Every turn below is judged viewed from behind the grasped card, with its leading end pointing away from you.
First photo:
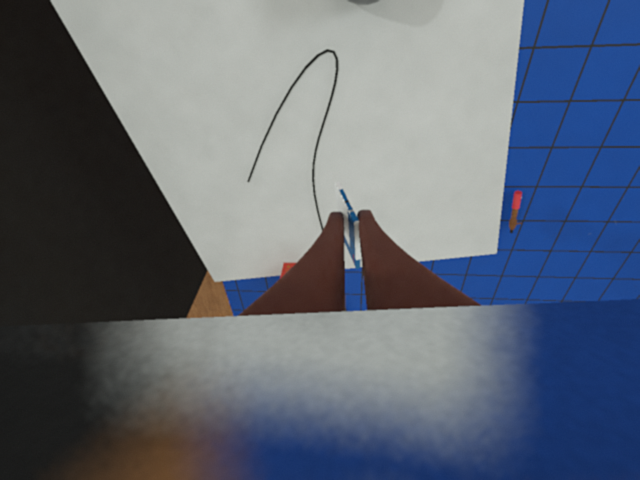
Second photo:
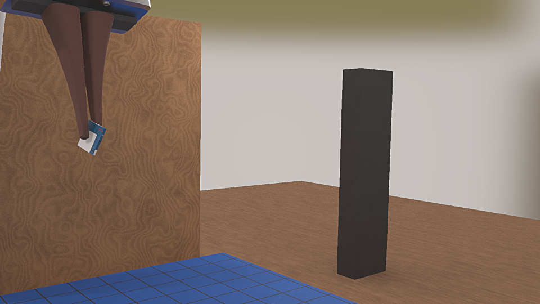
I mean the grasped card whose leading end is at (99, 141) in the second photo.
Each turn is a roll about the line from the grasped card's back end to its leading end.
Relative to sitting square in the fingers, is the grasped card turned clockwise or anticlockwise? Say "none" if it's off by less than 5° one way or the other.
Anticlockwise

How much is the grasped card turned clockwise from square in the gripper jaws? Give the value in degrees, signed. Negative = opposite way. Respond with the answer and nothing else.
-17
